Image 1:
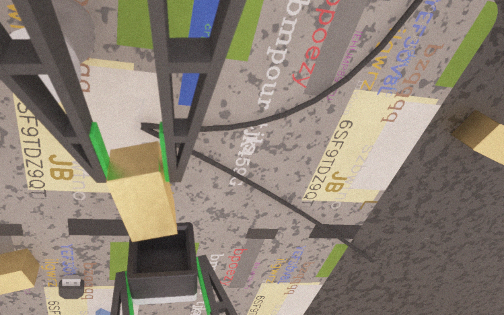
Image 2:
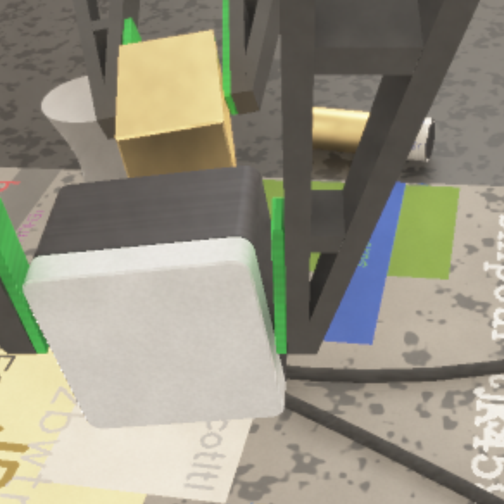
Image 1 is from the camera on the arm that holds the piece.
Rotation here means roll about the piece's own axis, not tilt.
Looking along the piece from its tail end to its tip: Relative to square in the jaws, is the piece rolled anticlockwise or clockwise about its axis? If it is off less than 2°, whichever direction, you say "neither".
Anticlockwise
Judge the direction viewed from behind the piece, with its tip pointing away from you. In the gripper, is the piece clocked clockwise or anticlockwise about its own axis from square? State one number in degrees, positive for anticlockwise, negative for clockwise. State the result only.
6
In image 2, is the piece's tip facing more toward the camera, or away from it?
Toward
